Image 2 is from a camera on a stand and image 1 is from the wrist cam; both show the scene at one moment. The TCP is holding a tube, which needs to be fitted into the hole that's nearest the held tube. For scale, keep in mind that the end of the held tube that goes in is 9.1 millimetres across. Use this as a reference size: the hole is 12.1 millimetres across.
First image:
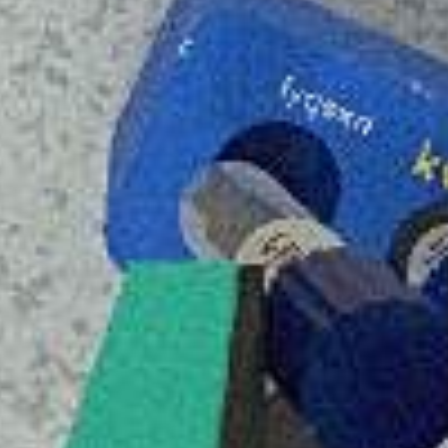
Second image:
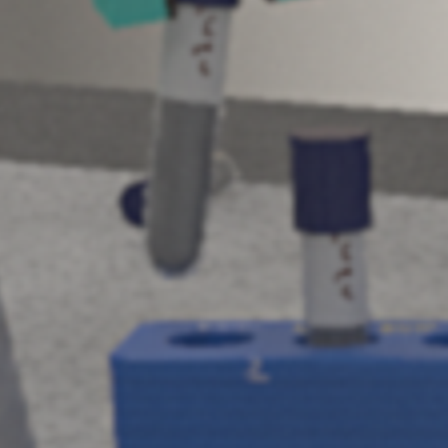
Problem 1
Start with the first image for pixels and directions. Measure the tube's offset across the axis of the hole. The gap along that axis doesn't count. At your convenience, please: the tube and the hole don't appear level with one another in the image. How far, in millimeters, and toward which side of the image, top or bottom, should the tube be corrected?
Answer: Toward the bottom, 1 mm
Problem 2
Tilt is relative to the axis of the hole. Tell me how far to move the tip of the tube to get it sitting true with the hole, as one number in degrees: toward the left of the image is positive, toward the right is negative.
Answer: -9.0°
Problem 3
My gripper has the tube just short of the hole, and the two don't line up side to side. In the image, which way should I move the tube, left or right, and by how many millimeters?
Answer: Right, 5 mm
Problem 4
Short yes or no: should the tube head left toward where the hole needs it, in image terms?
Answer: No
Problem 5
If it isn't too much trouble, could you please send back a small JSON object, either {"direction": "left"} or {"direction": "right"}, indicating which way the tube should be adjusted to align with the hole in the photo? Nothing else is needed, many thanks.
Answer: {"direction": "right"}
